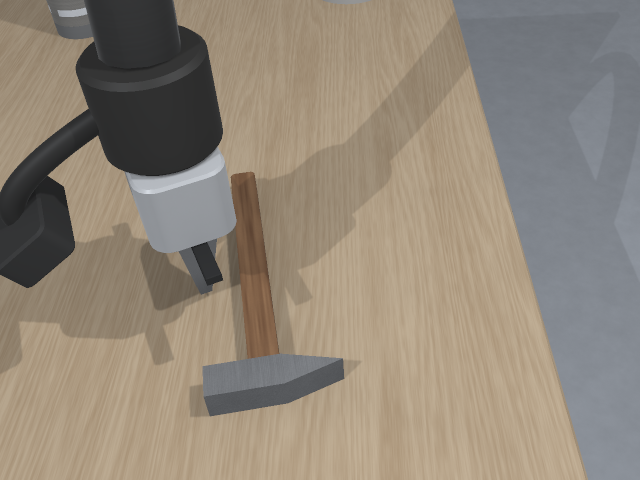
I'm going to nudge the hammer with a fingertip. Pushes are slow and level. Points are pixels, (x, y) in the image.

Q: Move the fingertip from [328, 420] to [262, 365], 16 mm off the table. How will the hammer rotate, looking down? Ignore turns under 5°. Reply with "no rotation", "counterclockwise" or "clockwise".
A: no rotation
